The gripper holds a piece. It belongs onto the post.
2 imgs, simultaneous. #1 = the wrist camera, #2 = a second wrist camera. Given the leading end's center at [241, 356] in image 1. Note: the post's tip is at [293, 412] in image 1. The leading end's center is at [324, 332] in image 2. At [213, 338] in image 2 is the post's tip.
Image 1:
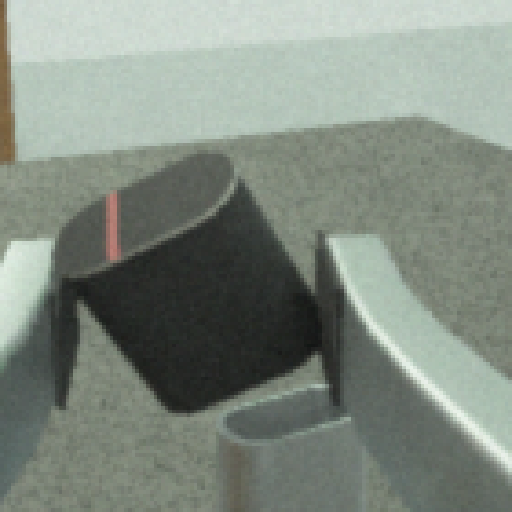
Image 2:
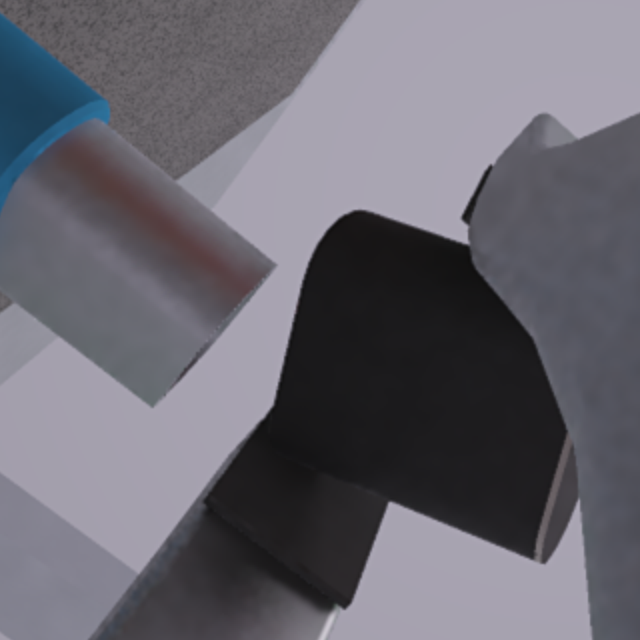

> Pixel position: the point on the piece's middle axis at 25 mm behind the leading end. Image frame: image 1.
[148, 221]
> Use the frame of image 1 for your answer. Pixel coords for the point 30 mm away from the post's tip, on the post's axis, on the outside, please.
[295, 192]
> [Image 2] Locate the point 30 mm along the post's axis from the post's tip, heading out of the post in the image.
[459, 533]
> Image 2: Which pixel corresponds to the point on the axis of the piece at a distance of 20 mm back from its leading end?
[518, 405]
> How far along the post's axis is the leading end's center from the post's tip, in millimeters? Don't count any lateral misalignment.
7.2 mm
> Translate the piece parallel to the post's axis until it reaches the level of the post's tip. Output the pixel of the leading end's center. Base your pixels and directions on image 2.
[263, 283]
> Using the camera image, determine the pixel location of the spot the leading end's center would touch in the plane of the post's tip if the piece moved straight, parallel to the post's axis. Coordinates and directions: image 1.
[241, 407]
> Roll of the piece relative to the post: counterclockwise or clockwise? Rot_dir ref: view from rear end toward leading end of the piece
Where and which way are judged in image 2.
clockwise
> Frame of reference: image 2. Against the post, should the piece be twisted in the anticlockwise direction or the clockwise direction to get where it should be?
anticlockwise
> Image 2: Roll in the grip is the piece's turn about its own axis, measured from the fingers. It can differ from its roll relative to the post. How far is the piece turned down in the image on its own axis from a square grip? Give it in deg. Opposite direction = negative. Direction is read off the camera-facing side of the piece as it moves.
5
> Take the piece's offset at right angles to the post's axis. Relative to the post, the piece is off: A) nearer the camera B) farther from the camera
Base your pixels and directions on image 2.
A
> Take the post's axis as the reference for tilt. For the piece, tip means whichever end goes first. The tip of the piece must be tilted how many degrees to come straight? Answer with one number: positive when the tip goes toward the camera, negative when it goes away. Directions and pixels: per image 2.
+29°
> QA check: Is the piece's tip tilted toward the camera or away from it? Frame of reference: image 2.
The tip is tilted 29° away from the camera.
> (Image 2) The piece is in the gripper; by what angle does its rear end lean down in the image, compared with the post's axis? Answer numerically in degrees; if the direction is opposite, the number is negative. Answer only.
-16
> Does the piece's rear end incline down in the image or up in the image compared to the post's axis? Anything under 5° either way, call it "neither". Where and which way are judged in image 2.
up
